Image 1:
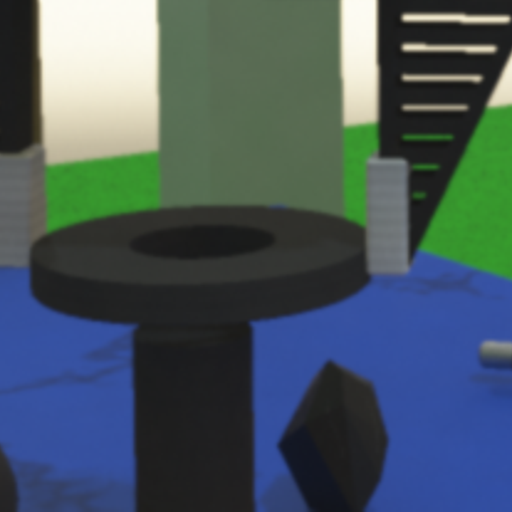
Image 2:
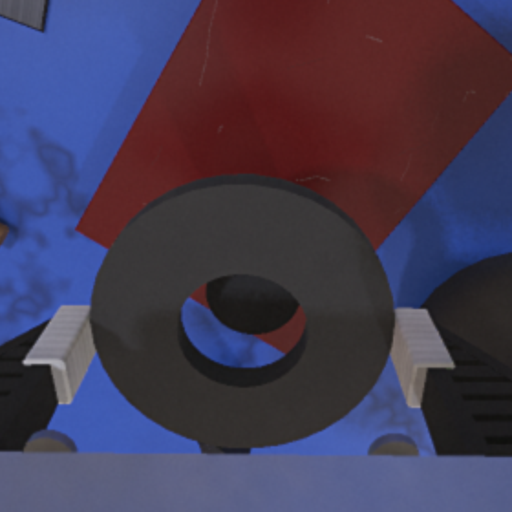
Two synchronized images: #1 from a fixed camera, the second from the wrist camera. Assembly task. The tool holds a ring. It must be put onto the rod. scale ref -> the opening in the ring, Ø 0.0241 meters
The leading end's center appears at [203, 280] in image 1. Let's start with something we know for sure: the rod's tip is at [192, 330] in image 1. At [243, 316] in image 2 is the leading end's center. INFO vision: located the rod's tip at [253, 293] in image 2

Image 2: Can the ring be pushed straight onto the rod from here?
No. Shift the ring 1.6 mm right. Then guide it straight on.

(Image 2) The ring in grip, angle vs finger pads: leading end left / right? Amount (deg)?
0°
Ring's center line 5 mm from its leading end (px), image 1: [202, 251]
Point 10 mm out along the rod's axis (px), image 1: [191, 270]
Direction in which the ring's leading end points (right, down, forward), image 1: [0.00, 1.00, 0.08]
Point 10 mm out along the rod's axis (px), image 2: [252, 317]
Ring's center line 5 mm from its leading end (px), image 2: [242, 329]
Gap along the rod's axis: 8.1 mm
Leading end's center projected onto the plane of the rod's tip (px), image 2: [245, 297]
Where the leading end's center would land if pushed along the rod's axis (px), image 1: [204, 329]
